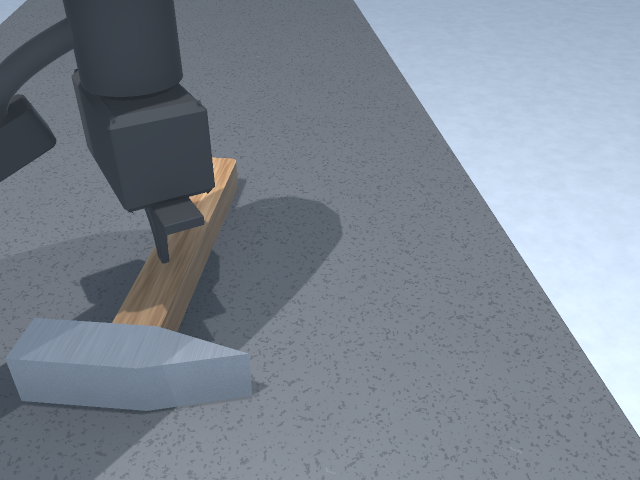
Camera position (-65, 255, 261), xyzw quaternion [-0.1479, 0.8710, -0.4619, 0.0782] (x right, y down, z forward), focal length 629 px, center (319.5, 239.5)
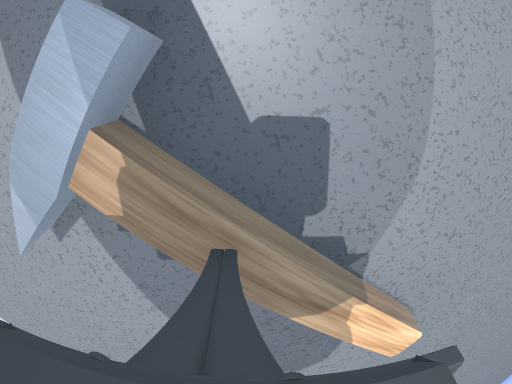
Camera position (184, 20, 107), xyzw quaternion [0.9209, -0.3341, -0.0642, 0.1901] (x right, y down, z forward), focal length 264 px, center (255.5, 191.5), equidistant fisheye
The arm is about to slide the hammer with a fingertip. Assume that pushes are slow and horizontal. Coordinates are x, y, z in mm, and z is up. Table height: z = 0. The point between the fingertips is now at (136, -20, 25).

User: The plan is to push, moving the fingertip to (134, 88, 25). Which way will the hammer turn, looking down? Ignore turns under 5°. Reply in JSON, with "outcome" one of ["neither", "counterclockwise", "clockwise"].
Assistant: {"outcome": "counterclockwise"}
